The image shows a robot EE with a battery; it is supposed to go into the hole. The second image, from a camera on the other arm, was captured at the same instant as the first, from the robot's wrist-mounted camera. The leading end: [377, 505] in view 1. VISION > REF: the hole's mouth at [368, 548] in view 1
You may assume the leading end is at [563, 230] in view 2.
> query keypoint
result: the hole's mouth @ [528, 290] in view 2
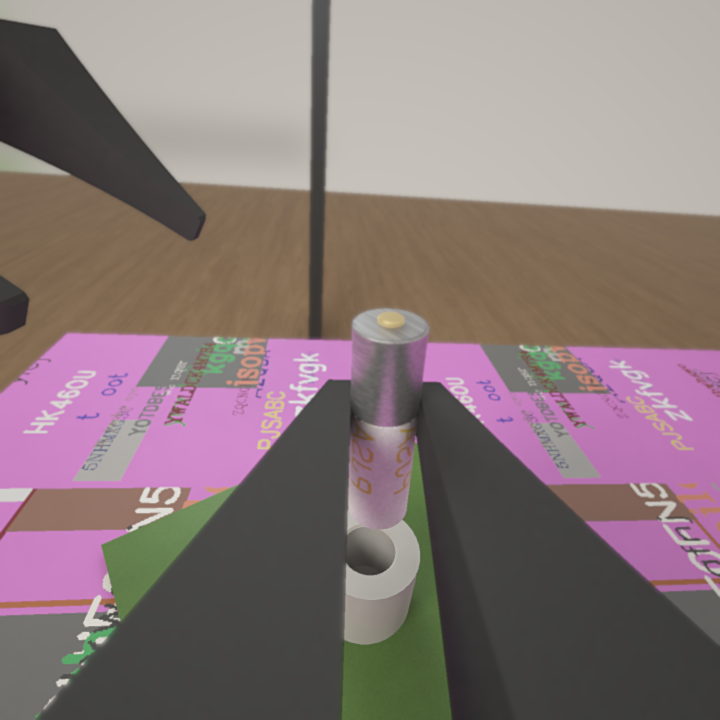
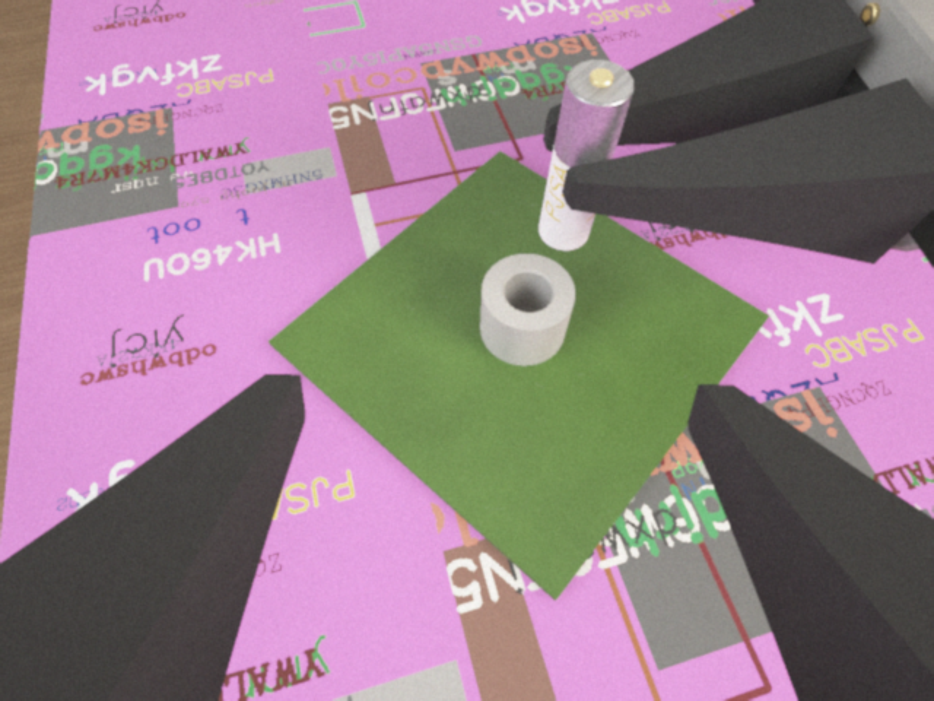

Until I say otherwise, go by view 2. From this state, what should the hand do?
Swing the battery's rear end 2° farther from the camera, pivoting on its leading end. Move the battery 7.1 mm left and 2.8 mm closer to the camera. Then push it straight in.
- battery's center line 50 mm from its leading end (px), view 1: [390, 323]
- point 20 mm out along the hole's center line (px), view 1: [374, 502]
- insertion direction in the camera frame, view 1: [-0.07, 0.85, 0.52]
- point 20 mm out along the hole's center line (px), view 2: [534, 251]
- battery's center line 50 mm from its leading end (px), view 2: [600, 80]
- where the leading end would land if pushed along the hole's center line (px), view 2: [551, 287]
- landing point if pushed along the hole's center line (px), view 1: [368, 572]
